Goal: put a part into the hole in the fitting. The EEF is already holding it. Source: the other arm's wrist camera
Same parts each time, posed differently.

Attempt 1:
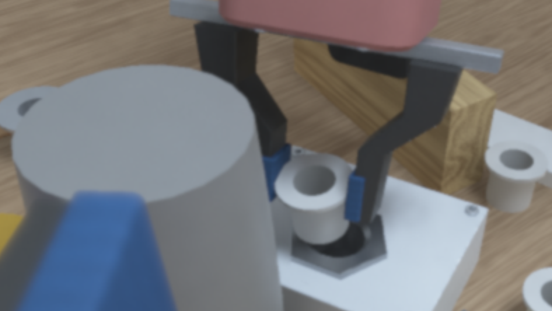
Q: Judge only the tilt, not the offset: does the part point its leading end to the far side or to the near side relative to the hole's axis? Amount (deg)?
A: 5° to the far side
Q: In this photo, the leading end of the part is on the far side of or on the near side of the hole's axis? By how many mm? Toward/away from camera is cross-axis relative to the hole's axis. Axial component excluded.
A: 2.2 mm to the far side
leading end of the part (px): [321, 222]

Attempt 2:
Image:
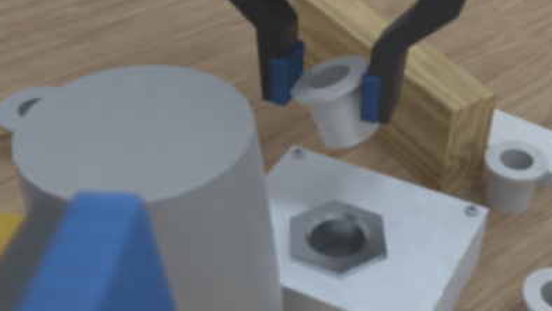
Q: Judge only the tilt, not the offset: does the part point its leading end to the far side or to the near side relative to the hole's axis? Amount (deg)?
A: 7° to the near side
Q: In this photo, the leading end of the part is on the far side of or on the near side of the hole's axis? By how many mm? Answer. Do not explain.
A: 14.8 mm to the far side
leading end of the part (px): [351, 131]

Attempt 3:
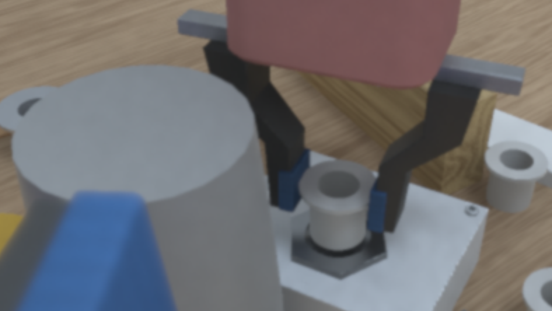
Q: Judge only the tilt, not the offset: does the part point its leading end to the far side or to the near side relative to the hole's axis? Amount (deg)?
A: 0°
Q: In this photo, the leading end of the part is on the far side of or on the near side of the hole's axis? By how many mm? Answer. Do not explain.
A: 0.0 mm
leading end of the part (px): [337, 230]

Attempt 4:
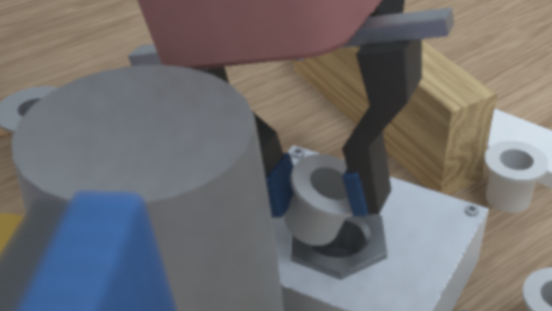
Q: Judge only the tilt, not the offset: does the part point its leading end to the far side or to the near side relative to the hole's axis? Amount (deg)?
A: 6° to the far side
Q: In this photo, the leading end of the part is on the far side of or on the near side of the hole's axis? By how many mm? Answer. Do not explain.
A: 0.8 mm to the far side
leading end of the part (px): [311, 222]

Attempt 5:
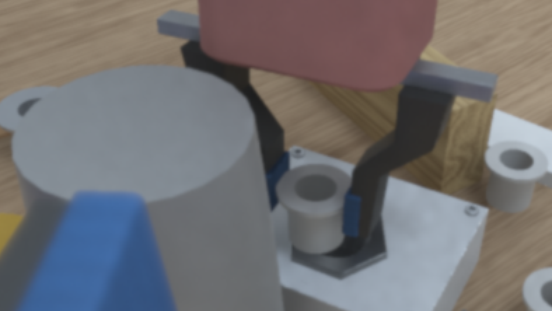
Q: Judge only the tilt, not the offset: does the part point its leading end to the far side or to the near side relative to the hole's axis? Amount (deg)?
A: 1° to the near side
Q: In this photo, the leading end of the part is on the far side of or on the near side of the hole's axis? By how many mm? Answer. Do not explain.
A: 1.0 mm to the near side
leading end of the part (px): [316, 234]

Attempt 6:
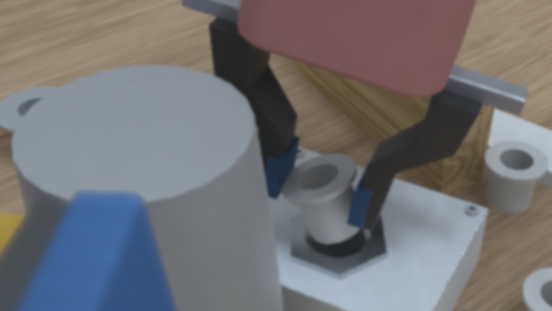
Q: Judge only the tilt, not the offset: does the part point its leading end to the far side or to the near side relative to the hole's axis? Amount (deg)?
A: 6° to the near side
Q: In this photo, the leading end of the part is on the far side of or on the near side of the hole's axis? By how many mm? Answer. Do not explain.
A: 0.0 mm
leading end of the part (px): [337, 225]

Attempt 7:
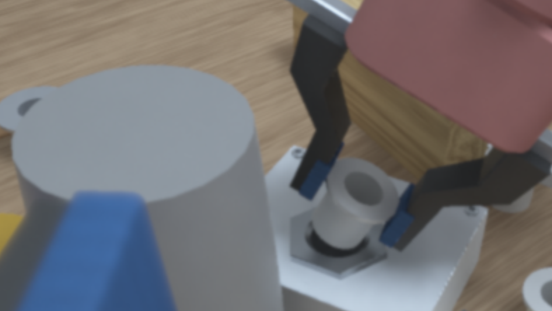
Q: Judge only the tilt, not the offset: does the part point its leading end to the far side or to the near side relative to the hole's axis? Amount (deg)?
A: 7° to the far side
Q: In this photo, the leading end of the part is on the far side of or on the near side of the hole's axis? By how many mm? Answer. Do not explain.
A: 0.0 mm
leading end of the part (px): [337, 225]

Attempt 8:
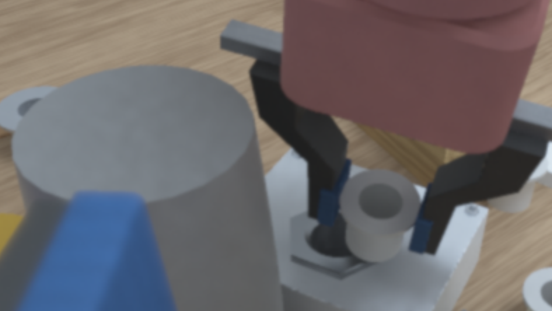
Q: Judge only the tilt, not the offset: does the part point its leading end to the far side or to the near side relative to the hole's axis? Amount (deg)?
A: 12° to the far side
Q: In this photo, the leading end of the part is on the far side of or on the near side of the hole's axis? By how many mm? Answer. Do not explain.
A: 7.0 mm to the near side
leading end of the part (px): [374, 238]
